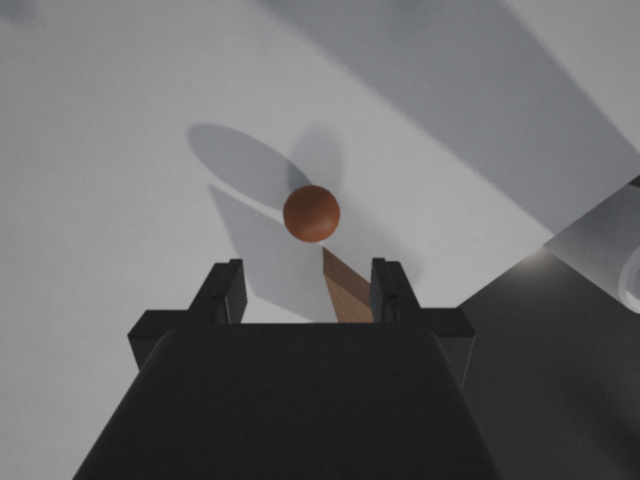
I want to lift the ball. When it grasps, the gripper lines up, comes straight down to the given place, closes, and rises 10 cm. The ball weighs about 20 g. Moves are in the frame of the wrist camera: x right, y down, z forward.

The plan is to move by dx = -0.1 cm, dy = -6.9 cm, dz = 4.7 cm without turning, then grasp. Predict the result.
The fingers miss it, and close on air.
